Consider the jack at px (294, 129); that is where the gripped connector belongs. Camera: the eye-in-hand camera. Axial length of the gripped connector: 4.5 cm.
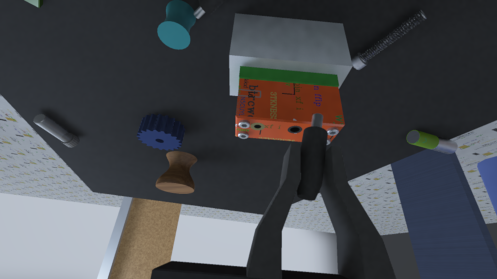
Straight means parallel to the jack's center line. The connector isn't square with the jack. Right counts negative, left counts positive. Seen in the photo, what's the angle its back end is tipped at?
11°
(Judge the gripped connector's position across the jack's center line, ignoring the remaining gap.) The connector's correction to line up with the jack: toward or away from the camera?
Away
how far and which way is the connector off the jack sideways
13 mm right
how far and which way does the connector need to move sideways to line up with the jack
13 mm left
